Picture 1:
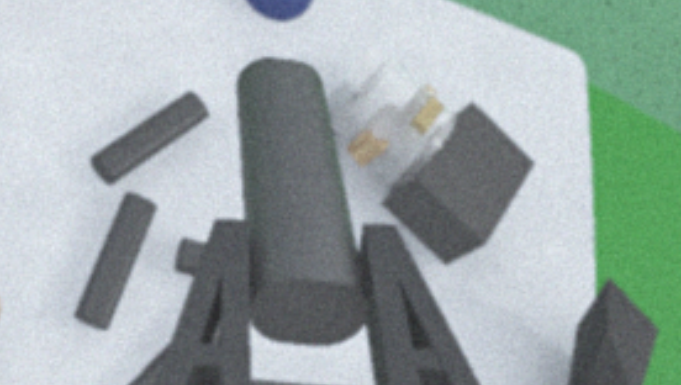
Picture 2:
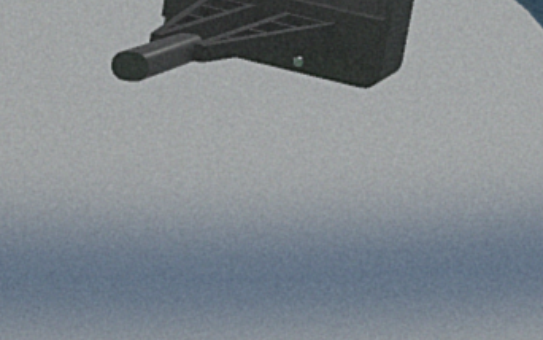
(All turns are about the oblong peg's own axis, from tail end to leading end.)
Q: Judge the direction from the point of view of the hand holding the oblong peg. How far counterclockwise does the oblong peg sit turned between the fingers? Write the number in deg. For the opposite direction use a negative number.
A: -7
